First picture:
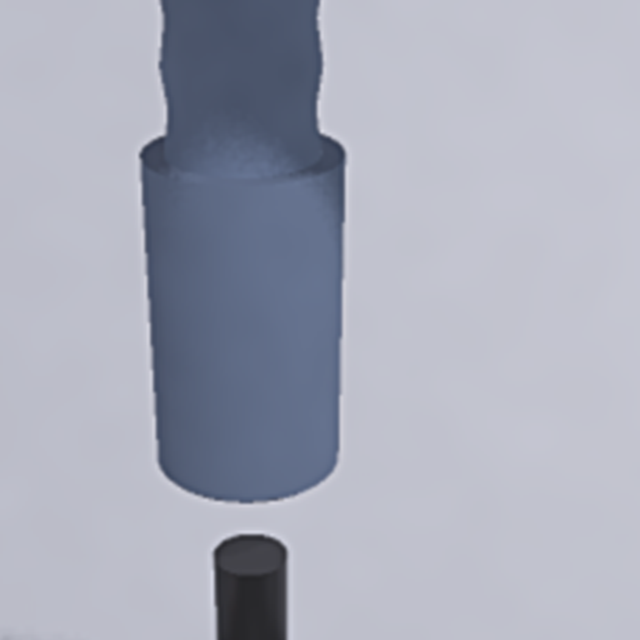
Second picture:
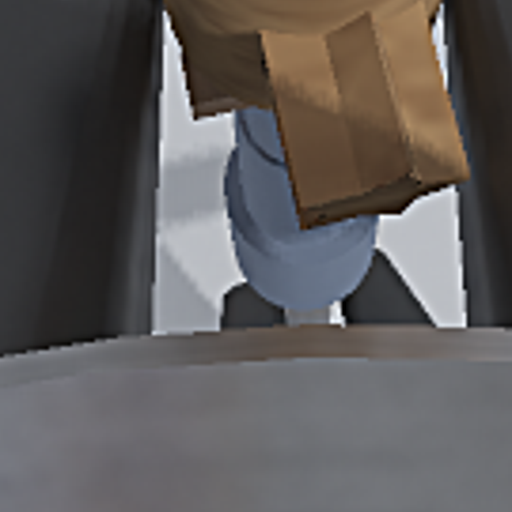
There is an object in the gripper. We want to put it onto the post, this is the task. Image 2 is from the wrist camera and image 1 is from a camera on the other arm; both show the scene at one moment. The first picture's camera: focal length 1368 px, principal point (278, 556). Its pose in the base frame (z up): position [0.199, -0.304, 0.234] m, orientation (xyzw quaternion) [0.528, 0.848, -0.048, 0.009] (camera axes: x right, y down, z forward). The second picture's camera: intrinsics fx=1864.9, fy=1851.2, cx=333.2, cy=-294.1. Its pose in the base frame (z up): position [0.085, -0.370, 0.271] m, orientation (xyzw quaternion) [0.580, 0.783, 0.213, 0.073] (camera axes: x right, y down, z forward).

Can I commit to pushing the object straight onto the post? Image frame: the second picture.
Yes. It's lined up and straight, so guide it straight on.
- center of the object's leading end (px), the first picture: (248, 458)
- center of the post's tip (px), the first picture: (250, 553)
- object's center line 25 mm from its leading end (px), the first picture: (242, 104)
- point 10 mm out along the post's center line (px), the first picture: (248, 436)
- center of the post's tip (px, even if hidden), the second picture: (304, 254)
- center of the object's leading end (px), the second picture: (304, 238)
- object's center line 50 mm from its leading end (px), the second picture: (303, 91)
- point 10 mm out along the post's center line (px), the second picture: (304, 233)
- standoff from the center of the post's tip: 8 mm
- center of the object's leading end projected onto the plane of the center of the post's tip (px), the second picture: (304, 255)
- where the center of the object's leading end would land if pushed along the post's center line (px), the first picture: (250, 554)
